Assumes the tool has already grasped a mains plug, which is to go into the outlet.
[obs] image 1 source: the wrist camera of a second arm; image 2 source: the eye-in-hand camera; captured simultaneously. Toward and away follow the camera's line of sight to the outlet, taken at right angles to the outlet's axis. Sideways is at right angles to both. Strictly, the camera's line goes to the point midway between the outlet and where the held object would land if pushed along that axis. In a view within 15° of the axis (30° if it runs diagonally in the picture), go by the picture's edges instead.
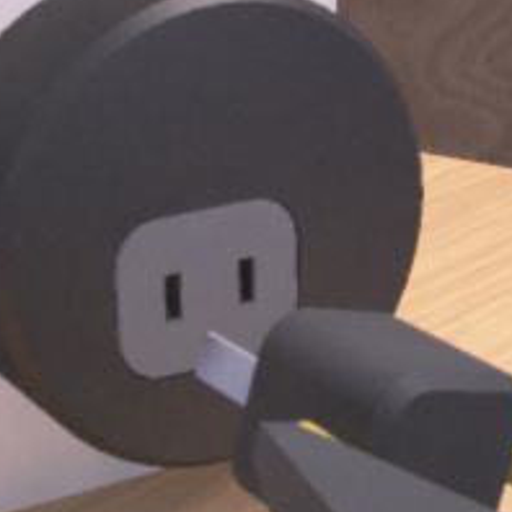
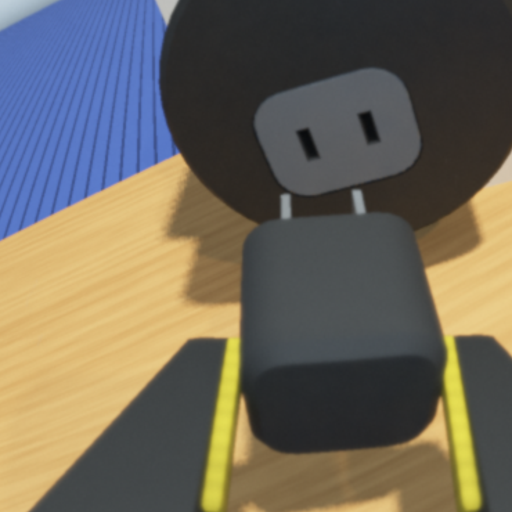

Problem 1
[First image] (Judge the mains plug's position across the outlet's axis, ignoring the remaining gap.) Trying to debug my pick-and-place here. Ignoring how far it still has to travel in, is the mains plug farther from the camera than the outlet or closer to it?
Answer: Closer

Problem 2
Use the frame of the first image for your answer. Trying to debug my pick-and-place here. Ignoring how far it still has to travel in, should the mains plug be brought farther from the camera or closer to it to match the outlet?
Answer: Farther

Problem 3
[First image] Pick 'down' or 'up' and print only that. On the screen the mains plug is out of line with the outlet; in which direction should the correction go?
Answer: up

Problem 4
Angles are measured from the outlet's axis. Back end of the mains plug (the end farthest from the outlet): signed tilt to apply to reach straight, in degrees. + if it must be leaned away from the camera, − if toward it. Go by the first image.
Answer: -5.3°

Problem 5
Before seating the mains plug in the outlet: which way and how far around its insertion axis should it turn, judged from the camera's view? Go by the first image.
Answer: counterclockwise 16.7°

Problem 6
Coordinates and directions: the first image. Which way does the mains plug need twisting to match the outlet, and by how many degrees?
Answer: Counterclockwise, 16.7°
